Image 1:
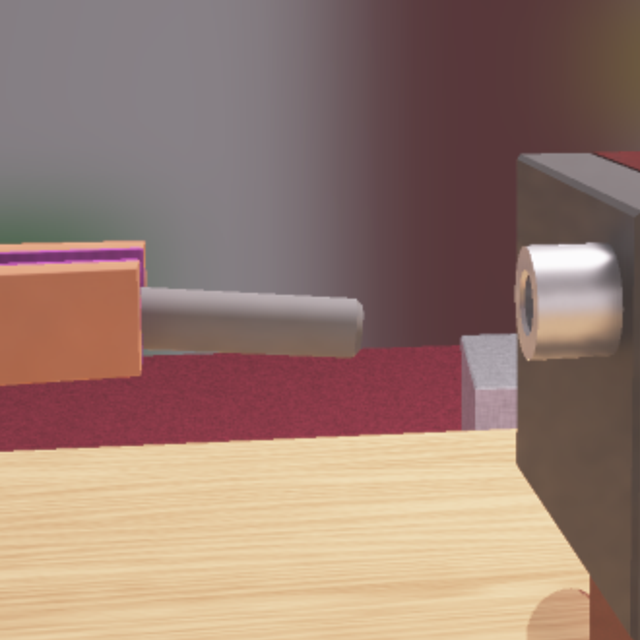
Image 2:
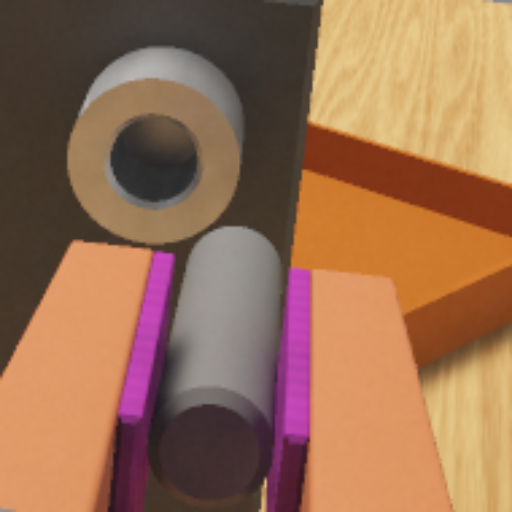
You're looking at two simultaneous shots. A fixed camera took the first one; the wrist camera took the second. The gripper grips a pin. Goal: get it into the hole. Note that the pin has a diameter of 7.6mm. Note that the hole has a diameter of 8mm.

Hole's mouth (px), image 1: [526, 303]
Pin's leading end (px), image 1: [360, 328]
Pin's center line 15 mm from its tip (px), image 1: [238, 322]
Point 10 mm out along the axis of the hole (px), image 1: [454, 306]
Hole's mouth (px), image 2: [153, 162]
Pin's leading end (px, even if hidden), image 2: [234, 269]
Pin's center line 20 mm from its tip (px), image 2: [224, 344]
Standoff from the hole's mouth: 23 mm
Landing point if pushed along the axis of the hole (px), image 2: [244, 179]
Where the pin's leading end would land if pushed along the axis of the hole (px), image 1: [539, 319]
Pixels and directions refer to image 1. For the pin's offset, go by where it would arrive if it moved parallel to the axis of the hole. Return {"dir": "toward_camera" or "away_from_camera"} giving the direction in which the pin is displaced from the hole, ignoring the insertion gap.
{"dir": "toward_camera"}
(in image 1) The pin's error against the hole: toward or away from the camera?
Toward
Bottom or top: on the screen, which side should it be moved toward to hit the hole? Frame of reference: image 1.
top
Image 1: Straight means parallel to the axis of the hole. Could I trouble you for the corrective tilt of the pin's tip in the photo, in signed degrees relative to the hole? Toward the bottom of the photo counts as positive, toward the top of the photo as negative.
-6°
